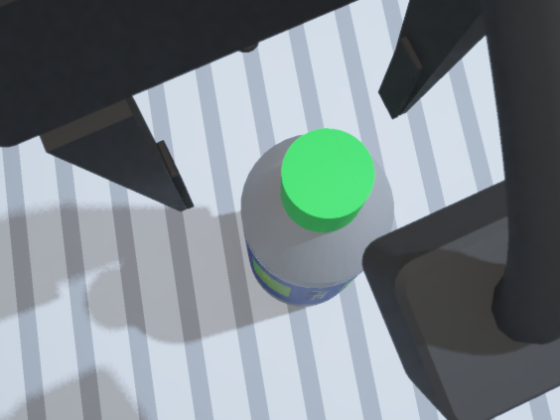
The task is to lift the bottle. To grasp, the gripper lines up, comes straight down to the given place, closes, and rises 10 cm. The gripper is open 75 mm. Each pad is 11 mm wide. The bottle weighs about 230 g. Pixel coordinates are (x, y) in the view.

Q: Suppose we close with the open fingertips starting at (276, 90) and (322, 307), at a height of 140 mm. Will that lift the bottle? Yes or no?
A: Yes
